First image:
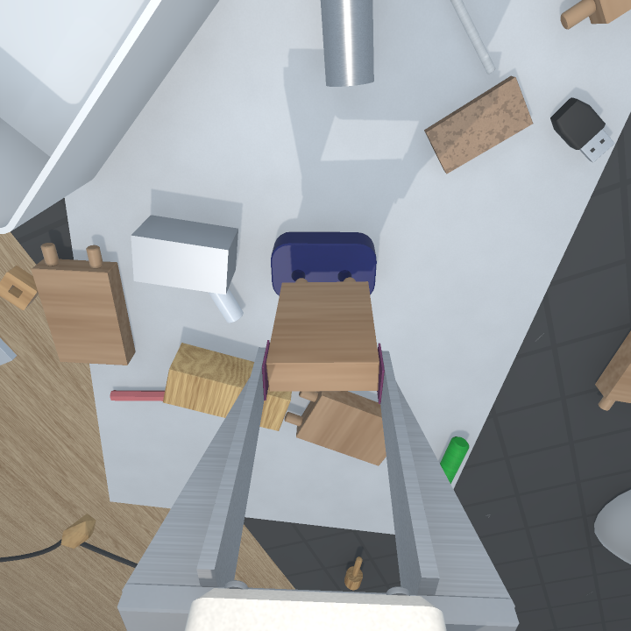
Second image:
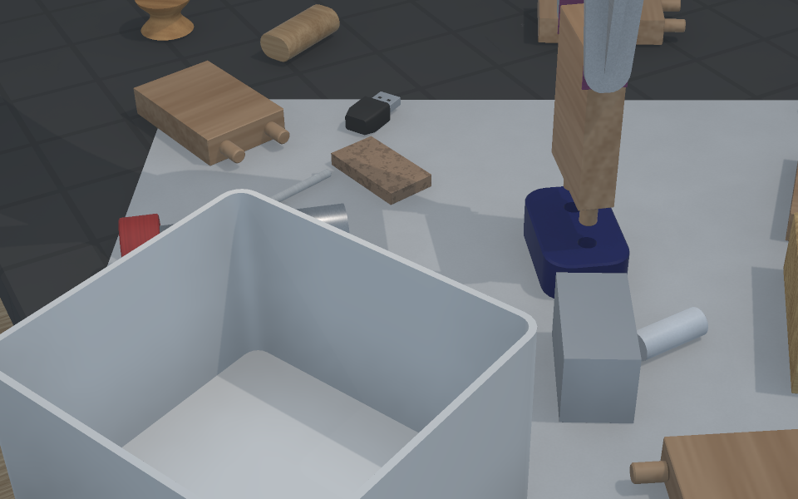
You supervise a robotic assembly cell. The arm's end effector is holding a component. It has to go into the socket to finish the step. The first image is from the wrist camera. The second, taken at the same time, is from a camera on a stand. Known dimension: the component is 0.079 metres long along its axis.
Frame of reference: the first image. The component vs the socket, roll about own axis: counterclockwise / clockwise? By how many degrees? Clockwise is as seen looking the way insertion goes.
counterclockwise, 1.7 deg

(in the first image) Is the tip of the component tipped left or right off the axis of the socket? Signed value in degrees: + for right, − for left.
+0.1

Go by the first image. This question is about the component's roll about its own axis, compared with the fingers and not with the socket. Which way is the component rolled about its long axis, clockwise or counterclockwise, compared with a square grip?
counterclockwise

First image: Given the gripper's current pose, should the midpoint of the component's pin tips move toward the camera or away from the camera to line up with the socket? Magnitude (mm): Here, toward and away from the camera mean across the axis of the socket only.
0 mm
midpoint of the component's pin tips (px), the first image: (325, 283)
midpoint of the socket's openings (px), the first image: (321, 276)
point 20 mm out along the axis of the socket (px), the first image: (320, 293)
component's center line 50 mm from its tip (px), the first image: (324, 335)
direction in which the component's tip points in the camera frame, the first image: [0.03, -0.53, 0.85]
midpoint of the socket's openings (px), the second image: (580, 224)
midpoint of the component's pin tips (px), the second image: (579, 204)
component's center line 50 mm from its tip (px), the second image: (588, 97)
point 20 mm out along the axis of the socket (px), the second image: (583, 183)
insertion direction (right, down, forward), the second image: [0.02, 0.81, 0.59]
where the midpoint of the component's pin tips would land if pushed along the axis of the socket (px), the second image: (578, 221)
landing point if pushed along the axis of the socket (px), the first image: (325, 275)
